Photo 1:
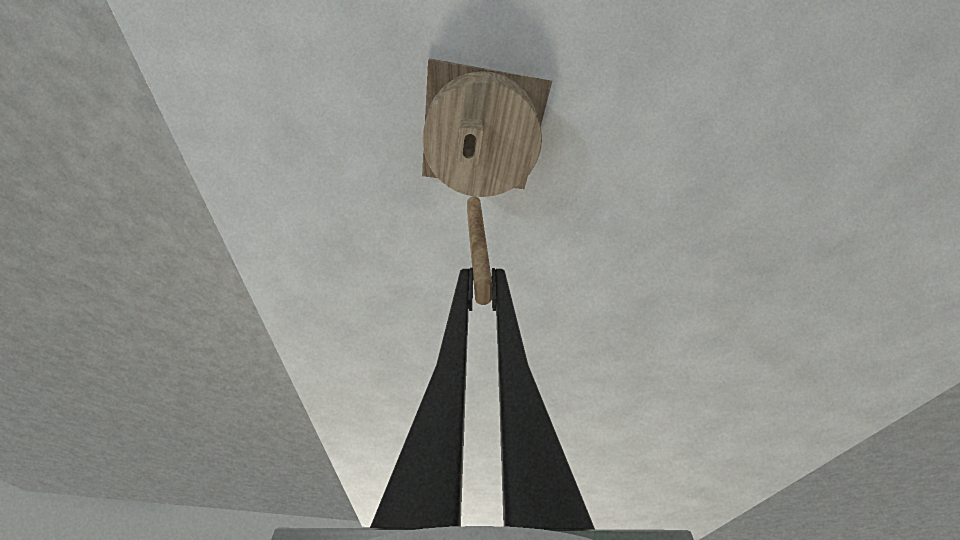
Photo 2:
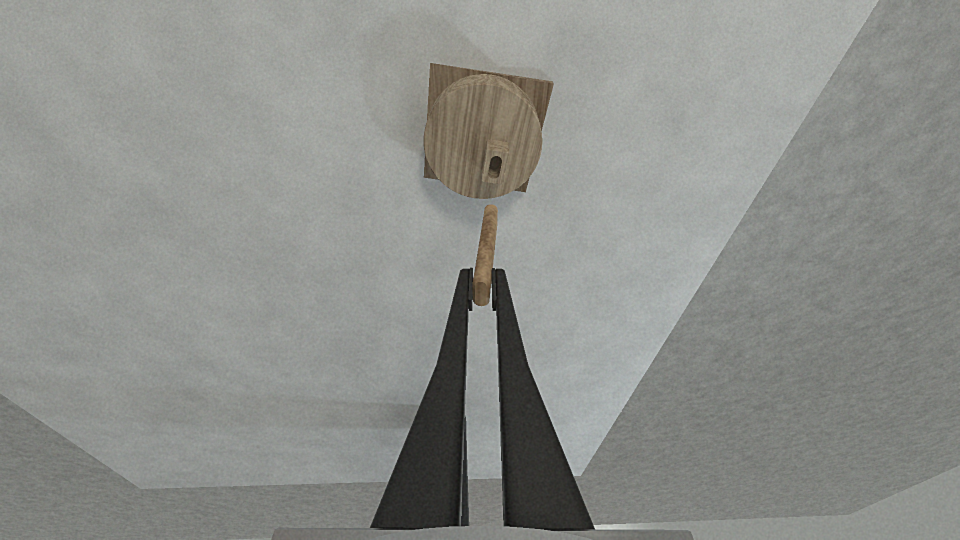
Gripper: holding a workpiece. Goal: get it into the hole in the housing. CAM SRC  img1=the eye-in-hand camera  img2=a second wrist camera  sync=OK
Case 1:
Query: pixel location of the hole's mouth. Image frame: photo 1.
(469, 146)

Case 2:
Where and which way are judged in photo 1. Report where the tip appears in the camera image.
(473, 208)

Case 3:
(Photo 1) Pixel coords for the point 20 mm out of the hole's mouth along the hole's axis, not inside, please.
(469, 159)

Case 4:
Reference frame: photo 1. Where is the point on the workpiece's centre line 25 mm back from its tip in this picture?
(476, 235)

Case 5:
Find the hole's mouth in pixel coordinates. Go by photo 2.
(495, 167)

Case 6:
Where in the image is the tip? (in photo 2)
(491, 216)

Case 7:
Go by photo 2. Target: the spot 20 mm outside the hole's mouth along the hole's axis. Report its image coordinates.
(495, 180)

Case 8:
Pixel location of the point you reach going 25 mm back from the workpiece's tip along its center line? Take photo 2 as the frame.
(487, 241)

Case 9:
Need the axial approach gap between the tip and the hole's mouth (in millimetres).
71.6

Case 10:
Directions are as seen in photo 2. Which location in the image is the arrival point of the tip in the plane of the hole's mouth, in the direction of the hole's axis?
(490, 161)

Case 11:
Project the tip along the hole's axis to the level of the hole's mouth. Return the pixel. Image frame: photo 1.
(473, 152)

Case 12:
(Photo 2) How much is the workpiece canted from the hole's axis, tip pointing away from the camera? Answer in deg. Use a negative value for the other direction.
2

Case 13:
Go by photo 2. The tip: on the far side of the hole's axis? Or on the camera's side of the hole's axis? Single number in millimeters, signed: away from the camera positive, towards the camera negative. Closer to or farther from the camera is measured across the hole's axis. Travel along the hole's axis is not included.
-4.7

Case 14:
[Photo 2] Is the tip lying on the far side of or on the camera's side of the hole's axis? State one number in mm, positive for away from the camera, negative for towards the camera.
-4.7

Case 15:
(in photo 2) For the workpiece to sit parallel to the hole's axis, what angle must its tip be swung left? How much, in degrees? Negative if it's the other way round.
4

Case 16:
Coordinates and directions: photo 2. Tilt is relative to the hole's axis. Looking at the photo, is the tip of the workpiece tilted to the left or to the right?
To the right.

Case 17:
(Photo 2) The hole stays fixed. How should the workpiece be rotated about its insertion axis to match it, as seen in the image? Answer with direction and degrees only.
clockwise 9 degrees

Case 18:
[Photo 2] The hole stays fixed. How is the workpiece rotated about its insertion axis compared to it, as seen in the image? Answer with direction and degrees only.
counterclockwise 9 degrees

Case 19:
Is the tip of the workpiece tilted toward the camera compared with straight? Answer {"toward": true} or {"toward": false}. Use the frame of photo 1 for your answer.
{"toward": true}

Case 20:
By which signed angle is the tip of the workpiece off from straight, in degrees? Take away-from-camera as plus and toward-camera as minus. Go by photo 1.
-2°
